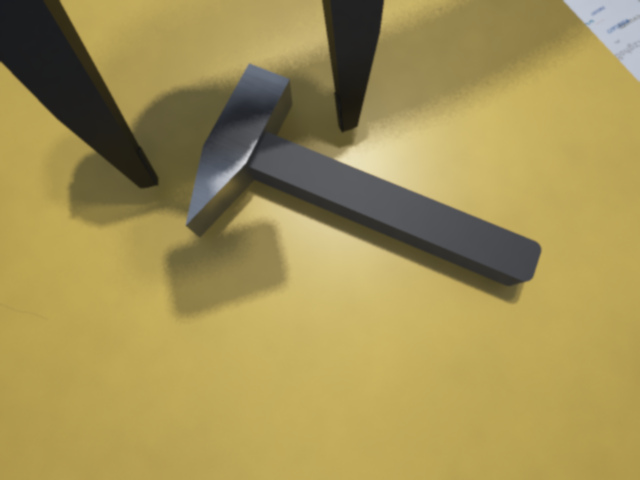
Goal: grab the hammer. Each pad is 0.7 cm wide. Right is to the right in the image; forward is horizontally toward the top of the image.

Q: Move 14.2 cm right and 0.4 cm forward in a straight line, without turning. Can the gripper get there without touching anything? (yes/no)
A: no
